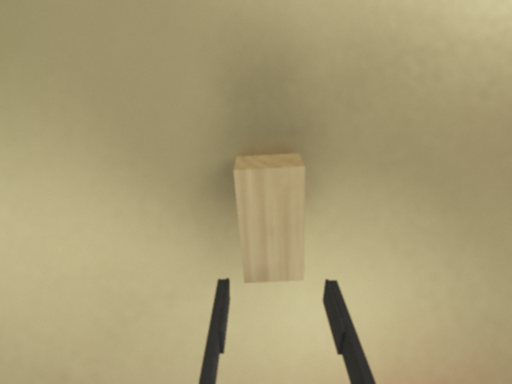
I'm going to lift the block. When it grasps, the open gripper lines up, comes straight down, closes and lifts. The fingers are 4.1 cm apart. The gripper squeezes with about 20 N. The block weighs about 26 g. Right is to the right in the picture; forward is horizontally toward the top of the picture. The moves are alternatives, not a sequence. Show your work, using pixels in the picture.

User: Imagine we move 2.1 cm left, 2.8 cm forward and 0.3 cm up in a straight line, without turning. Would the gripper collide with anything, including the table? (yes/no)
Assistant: Path of the gripper's tip: (276, 289) to (226, 239)
Height above the table: 4.3 cm to 4.6 cm
Nothing is in the way.
Answer: no

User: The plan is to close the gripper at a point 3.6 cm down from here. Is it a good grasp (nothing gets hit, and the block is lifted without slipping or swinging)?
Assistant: Open fingertips: (235, 243) and (309, 244)
Their height above the table: 0.7 cm
Way in: clear.
The fingers overlap it by 1.5 cm from their tips.
Width at the pads: 3.1 cm
Once gripped, the pads press on it head-on.
Weight: about 26 g
Center of mass: (270, 219), 1.7 cm horizontally from the middle of where it's gripped
The pads can hold that.
Answer: Yes
